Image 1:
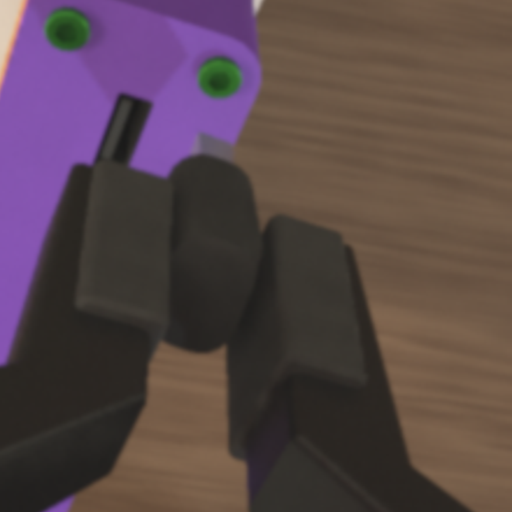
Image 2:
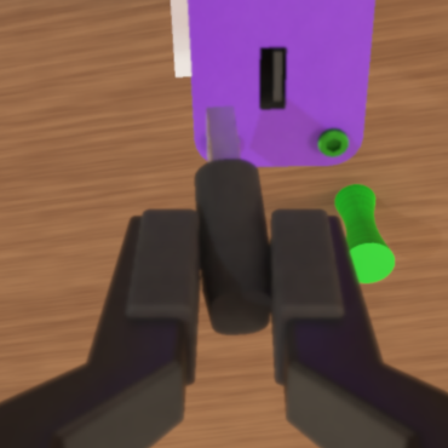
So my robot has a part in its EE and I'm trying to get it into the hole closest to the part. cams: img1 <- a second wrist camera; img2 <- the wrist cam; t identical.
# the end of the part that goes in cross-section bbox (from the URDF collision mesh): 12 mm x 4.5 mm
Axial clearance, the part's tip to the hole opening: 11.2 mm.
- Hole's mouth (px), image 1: [122, 134]
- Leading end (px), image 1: [198, 180]
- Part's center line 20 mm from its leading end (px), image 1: [200, 238]
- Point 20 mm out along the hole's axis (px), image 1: [113, 226]
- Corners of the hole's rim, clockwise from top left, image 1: [119, 91], [154, 102], [125, 175], [91, 165]
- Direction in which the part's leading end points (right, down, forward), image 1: [-0.01, -0.29, 0.96]
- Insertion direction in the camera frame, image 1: [0.00, -0.55, 0.83]
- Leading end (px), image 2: [220, 131]
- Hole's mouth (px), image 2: [273, 79]
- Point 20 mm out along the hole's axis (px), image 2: [278, 137]
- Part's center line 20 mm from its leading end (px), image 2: [231, 227]
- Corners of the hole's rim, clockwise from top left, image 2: [259, 47], [287, 46], [285, 109], [259, 110]
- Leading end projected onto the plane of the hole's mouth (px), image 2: [220, 99]
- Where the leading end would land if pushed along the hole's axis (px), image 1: [198, 131]
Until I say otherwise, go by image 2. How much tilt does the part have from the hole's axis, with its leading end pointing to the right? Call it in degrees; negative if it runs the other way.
-5
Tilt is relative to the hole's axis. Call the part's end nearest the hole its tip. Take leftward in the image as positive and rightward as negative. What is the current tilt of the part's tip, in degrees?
5°
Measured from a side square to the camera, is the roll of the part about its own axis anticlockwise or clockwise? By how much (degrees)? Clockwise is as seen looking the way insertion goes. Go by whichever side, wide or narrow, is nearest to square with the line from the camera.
4° clockwise
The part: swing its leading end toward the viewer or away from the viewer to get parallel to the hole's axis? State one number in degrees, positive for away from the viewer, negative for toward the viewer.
16
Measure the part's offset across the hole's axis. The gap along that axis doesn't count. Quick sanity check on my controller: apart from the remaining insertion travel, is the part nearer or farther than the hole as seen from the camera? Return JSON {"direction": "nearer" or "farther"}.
{"direction": "farther"}
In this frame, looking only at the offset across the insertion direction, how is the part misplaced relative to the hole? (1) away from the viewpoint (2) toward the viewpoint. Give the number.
1
